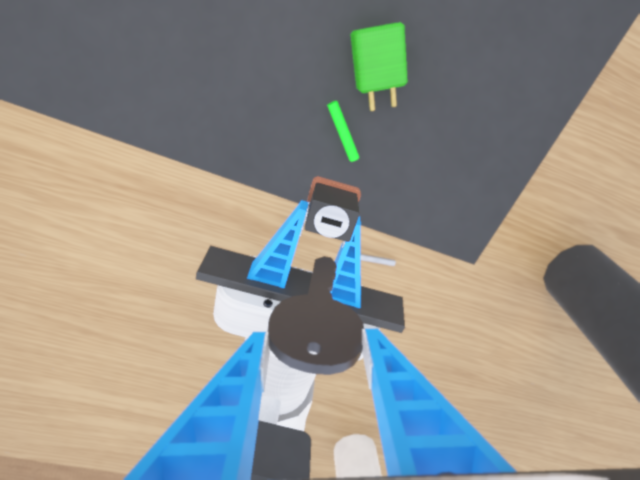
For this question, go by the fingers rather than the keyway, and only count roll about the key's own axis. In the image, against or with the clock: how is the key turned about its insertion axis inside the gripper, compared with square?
with the clock
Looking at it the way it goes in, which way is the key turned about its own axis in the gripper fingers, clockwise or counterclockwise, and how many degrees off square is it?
10° clockwise
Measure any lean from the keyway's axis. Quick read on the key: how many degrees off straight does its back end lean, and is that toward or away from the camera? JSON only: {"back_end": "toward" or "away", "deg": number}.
{"back_end": "away", "deg": 5}
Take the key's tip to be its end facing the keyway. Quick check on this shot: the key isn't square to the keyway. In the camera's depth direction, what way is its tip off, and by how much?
Toward the camera, 5°
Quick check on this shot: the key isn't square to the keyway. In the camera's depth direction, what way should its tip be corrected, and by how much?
Away from the camera, 5°
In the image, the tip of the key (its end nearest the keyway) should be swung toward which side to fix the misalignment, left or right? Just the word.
left
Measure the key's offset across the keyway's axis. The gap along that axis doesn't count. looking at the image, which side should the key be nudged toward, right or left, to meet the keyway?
right
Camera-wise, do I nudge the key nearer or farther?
nearer
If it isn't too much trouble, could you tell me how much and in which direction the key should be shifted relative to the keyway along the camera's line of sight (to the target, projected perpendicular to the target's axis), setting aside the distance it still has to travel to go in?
2 mm toward the camera
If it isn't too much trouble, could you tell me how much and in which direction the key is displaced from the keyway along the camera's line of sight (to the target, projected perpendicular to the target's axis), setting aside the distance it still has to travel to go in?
2 mm away from the camera
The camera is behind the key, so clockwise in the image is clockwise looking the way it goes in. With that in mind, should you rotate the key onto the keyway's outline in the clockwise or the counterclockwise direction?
Rotate it in the clockwise direction.
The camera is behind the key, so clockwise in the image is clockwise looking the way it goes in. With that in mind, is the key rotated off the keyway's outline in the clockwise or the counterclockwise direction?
It's rotated off in the counterclockwise direction.
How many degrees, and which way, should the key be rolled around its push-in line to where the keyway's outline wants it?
7° clockwise.
